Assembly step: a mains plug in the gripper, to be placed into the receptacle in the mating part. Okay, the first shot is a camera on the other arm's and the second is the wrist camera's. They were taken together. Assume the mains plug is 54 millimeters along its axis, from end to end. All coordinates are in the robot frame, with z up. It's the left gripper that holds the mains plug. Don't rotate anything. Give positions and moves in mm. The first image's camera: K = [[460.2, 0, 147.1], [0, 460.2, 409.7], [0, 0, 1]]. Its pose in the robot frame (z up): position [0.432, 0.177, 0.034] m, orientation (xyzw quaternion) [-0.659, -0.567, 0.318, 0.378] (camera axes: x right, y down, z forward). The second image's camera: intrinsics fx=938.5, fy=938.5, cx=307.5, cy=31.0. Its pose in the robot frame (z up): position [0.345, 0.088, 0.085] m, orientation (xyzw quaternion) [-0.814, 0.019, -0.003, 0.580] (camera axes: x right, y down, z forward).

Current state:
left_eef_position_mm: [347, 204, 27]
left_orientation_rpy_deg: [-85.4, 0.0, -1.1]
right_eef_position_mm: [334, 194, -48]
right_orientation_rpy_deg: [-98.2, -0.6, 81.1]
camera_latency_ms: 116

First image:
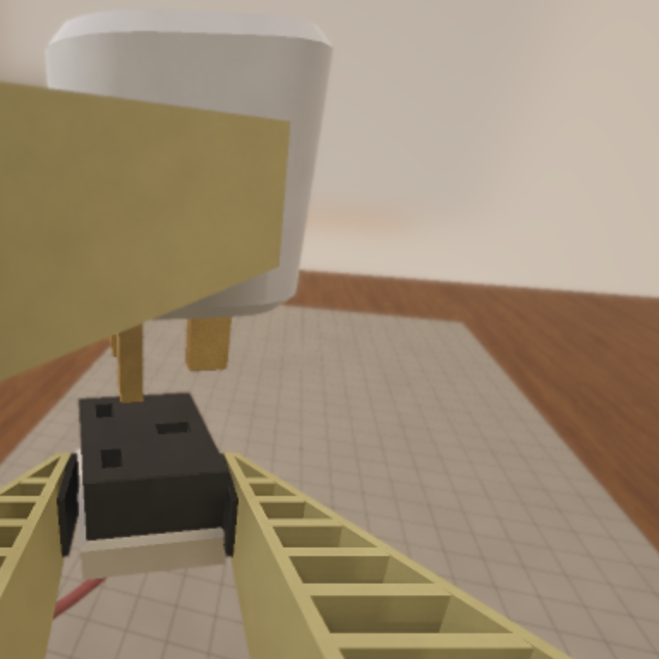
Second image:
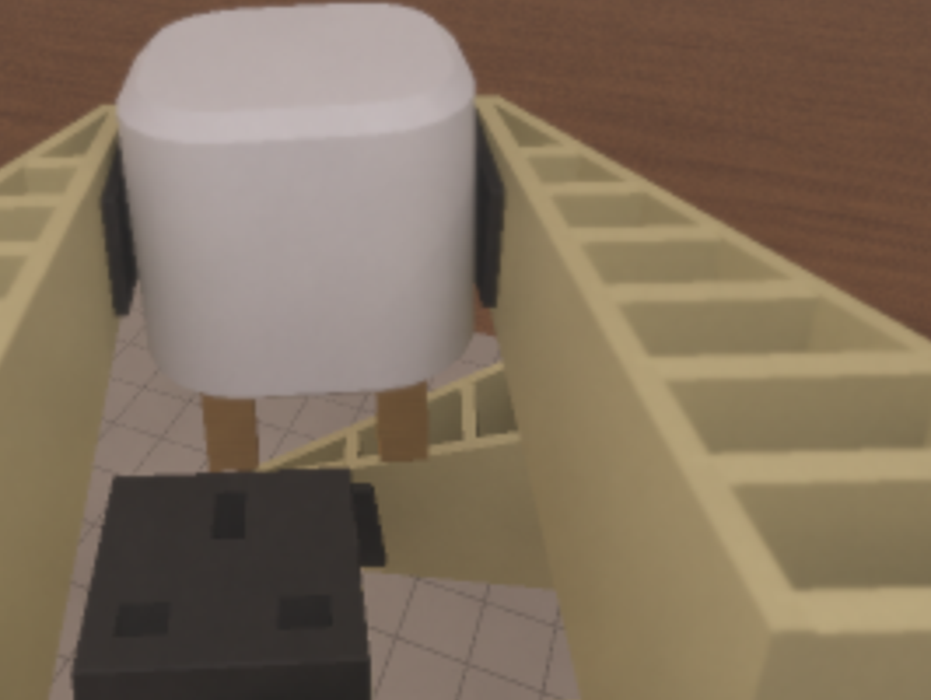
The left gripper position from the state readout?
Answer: [347, 204, 27]
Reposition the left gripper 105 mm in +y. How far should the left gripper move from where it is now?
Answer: [0, 105, 0]
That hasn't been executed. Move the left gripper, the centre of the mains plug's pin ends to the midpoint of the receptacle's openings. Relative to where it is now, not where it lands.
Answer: [-14, -3, -23]
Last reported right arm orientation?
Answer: [-98.2, -0.6, 81.1]
